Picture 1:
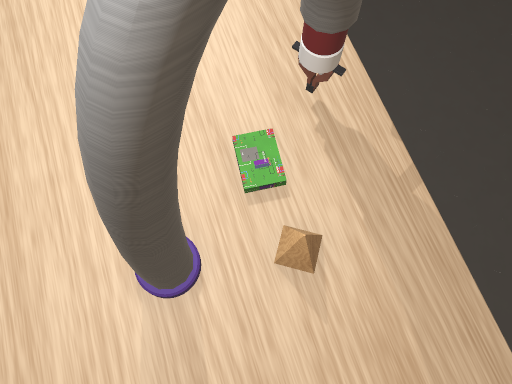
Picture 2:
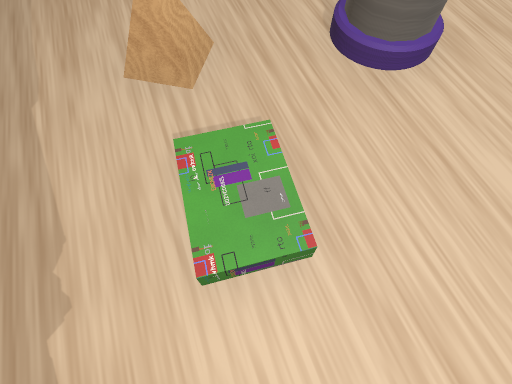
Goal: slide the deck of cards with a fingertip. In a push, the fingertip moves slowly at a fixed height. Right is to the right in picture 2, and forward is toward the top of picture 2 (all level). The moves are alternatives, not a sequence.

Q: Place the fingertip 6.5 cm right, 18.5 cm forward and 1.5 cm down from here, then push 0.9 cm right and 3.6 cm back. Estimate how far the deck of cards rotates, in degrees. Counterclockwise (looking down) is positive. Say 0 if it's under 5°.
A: 0

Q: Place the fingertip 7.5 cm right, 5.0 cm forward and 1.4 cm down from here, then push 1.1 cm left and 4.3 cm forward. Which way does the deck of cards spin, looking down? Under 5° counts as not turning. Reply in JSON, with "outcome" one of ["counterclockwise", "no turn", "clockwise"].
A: {"outcome": "clockwise"}

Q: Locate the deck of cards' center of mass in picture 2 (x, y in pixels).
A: [239, 195]

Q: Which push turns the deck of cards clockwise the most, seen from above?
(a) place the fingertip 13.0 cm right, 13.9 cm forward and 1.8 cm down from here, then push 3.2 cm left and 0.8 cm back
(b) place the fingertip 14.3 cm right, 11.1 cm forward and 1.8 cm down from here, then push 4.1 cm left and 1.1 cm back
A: (b)

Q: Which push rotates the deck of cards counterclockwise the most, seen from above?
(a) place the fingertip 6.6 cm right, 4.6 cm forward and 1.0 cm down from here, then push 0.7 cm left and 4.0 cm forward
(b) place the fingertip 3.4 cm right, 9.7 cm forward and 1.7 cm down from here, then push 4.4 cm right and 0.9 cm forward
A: (b)

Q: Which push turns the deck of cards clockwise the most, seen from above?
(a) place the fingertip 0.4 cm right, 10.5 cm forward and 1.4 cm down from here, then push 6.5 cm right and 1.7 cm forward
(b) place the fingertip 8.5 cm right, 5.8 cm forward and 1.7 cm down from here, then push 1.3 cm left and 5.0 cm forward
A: (b)

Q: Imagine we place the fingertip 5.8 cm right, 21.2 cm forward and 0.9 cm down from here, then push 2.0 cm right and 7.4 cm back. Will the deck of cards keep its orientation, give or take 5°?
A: Yes.

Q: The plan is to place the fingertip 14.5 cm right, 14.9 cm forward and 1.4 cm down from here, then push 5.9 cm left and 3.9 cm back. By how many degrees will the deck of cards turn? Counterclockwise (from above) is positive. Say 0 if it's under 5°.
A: -34

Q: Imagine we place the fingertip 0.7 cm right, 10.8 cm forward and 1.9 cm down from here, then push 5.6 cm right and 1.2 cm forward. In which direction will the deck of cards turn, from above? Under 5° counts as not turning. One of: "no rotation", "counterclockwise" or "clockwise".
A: no rotation
